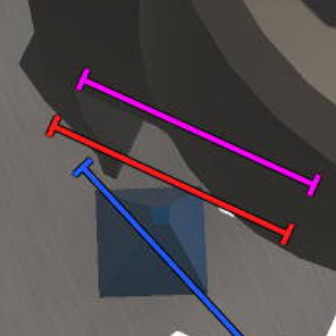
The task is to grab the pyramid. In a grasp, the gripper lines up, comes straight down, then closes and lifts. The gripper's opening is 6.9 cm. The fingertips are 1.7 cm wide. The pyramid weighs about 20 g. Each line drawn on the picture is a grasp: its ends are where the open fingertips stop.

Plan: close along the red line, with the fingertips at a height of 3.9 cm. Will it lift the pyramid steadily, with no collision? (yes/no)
no
